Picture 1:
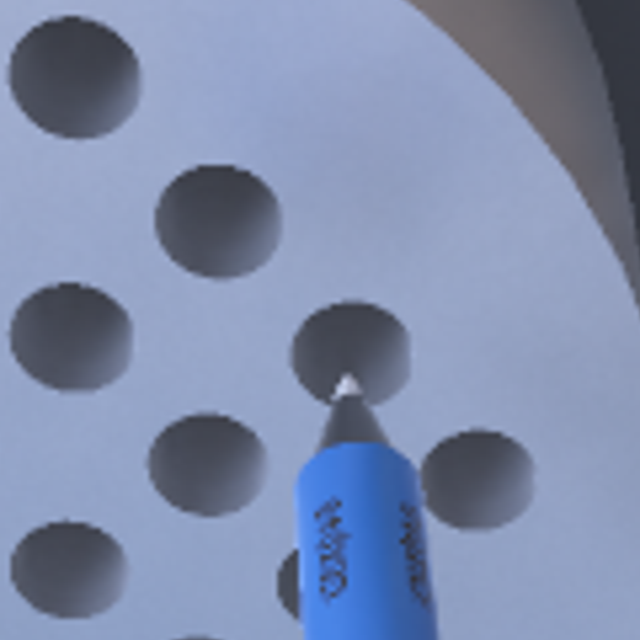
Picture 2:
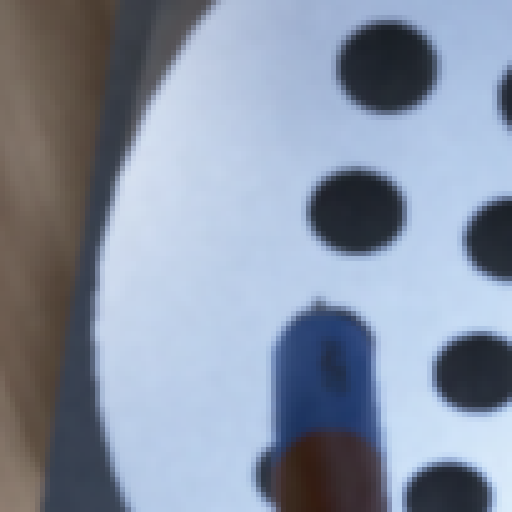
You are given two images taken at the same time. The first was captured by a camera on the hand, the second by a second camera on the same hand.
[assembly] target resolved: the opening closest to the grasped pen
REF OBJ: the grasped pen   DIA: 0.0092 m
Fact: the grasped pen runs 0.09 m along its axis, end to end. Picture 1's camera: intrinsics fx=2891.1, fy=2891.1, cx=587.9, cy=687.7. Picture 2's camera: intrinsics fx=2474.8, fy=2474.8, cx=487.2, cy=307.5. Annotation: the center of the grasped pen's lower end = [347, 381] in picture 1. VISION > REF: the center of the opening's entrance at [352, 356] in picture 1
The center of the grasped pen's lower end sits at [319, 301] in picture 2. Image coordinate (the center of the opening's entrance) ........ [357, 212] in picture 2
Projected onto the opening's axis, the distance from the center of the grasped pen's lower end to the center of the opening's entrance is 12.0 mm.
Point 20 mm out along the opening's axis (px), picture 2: [354, 312]
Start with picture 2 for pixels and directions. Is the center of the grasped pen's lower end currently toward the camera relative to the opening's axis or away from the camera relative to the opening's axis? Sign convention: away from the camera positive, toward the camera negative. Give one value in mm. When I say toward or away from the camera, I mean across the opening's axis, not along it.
3.4
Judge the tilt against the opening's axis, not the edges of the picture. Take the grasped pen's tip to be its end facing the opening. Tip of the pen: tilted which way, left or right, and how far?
2.7° to the left
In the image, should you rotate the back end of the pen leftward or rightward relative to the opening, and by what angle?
Leftward, 2.7°
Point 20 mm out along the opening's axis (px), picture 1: [355, 491]
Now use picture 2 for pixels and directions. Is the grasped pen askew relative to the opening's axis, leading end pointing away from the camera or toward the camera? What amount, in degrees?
Away, 5.9°
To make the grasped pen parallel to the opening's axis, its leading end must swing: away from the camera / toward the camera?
Toward
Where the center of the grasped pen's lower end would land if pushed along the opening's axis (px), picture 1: [346, 303]
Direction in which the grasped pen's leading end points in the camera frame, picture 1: [-0.12, -0.67, 0.73]
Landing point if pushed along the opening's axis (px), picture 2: [322, 241]
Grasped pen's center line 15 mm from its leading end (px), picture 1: [359, 505]
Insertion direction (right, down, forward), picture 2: [-0.03, -0.49, 0.87]
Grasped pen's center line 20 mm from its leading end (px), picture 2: [325, 392]
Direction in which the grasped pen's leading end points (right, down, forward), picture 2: [-0.09, -0.39, 0.91]
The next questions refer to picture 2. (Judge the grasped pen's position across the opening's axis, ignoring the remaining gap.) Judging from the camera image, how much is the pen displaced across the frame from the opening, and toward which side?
3.3 mm toward the left
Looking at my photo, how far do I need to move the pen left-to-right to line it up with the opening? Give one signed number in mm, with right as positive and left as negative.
+3.3 mm
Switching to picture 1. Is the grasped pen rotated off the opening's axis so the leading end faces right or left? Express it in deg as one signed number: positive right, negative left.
-2.7
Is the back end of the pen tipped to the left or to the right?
right
